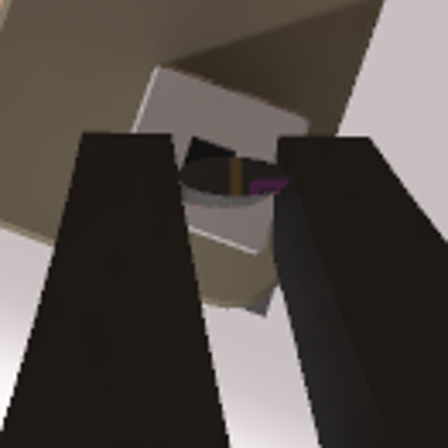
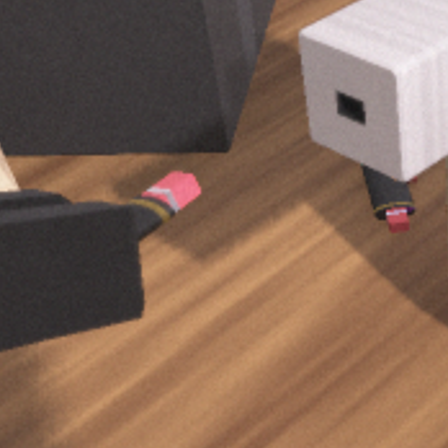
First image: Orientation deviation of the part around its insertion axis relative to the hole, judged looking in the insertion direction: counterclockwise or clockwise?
counterclockwise
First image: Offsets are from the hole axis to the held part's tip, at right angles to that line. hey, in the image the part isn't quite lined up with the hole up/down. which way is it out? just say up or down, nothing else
down
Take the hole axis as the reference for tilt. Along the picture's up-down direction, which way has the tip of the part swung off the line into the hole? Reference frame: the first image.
Downward
